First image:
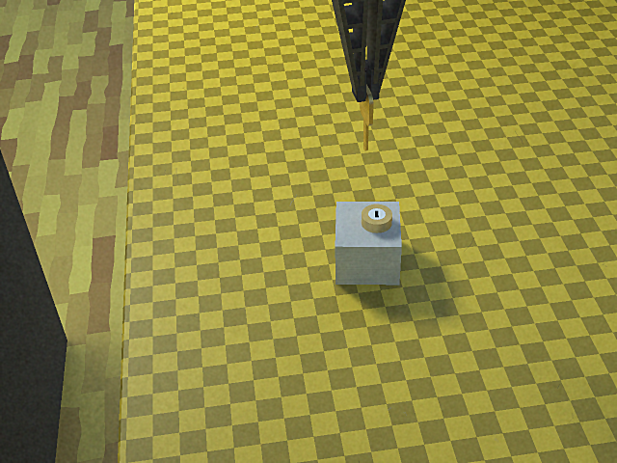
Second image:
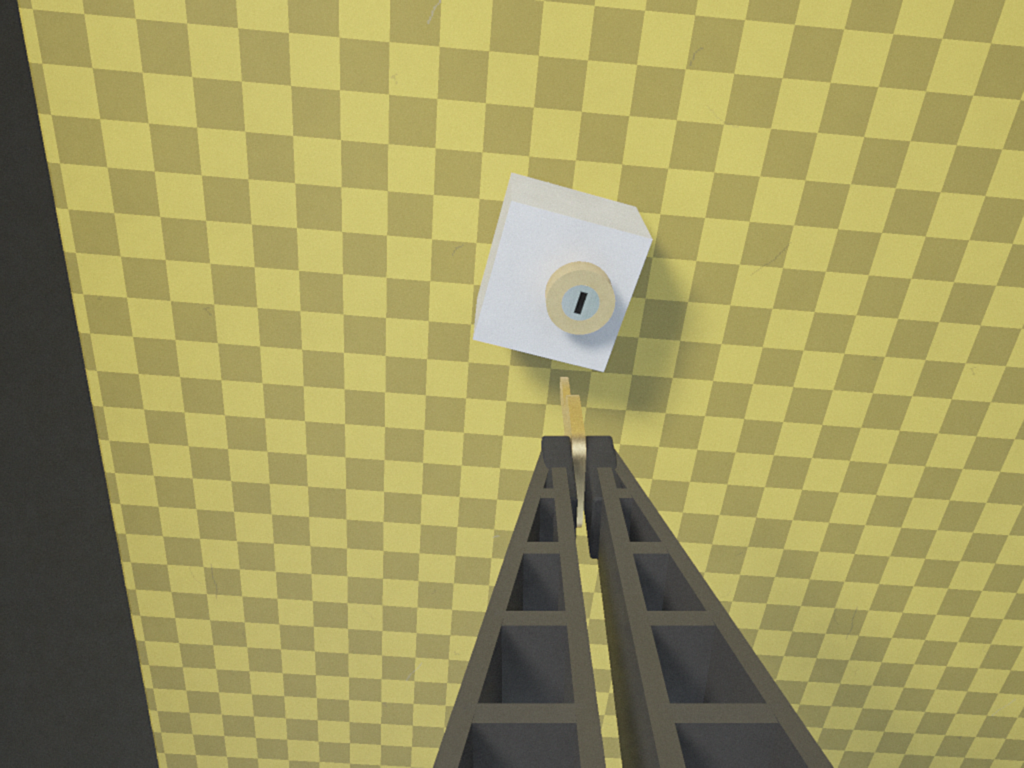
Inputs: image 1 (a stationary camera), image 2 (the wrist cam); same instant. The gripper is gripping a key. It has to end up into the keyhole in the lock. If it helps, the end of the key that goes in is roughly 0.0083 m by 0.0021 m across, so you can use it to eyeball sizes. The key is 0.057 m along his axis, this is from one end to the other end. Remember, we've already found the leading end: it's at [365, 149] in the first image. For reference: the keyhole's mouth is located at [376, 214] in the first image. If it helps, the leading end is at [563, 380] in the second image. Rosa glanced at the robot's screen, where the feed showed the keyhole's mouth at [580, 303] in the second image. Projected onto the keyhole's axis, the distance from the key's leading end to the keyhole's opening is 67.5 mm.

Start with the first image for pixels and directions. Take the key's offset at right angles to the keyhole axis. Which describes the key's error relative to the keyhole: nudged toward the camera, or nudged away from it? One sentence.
It's nudged toward the camera.
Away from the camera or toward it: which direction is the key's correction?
Away from the camera.
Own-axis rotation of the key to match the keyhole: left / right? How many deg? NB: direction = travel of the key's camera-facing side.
Left, 15 deg
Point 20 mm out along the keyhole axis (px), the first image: [377, 195]
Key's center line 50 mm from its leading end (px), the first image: [366, 95]
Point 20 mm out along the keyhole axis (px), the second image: [584, 324]
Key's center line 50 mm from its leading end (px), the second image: [575, 475]
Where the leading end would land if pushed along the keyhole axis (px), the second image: [553, 297]
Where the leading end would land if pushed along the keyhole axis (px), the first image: [364, 214]
